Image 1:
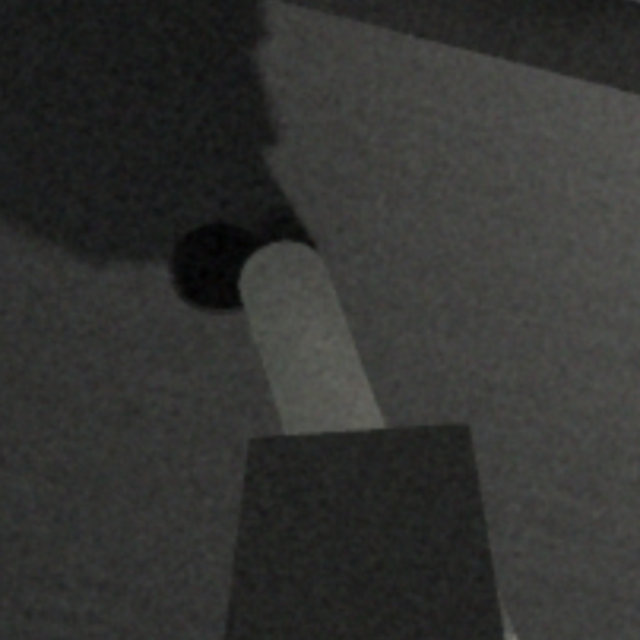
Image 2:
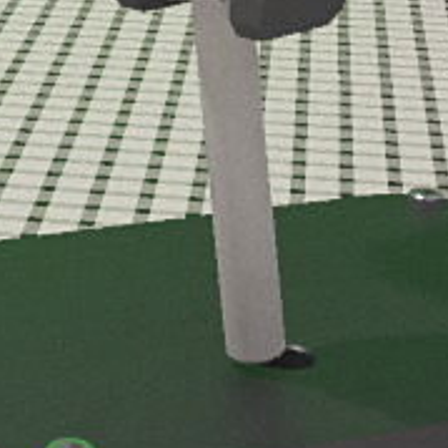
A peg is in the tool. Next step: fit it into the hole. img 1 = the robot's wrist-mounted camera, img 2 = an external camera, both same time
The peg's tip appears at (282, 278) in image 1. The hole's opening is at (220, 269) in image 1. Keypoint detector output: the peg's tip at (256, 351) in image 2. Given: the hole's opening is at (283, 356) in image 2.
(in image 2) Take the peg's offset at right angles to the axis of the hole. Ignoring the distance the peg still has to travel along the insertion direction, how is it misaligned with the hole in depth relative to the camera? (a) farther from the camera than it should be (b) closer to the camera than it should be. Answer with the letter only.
b

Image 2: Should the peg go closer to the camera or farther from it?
Farther

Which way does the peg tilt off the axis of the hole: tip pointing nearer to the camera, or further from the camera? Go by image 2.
further
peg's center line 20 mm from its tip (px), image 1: (329, 415)
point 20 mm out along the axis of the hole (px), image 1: (209, 398)
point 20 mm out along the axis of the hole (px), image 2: (293, 180)
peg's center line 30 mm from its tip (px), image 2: (230, 90)
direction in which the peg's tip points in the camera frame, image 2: [0.11, 0.95, 0.29]
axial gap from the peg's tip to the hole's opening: 1.7 mm
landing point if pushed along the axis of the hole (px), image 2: (255, 366)
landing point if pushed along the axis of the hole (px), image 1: (282, 268)

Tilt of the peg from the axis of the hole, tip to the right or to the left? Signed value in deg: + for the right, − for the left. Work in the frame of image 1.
-10

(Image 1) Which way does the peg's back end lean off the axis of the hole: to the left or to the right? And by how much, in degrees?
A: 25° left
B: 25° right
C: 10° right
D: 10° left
C
